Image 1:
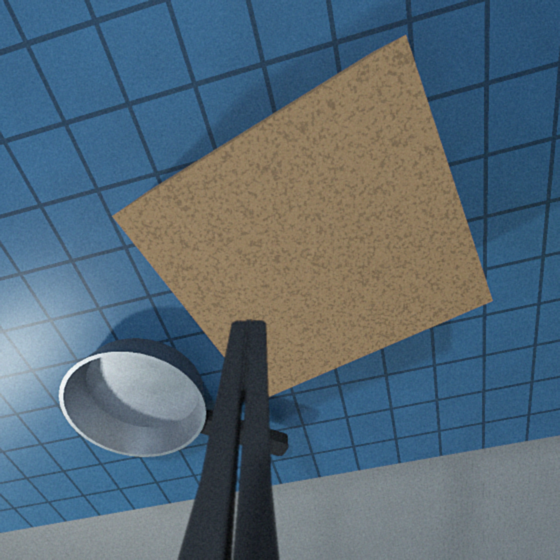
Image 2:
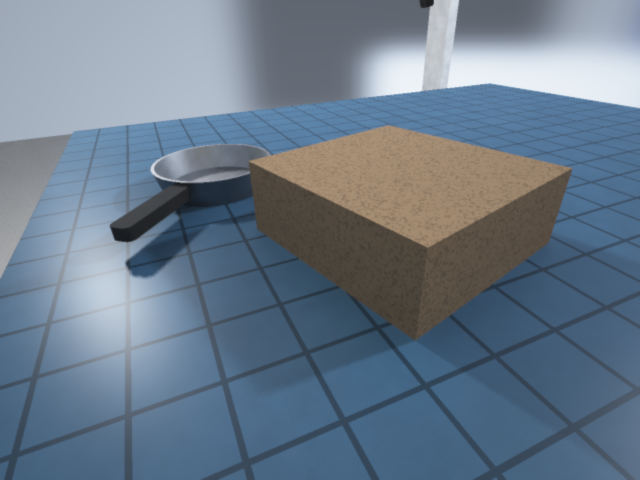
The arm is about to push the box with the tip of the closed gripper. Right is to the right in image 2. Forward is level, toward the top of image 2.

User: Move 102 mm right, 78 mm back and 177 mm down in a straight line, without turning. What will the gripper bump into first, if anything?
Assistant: The box
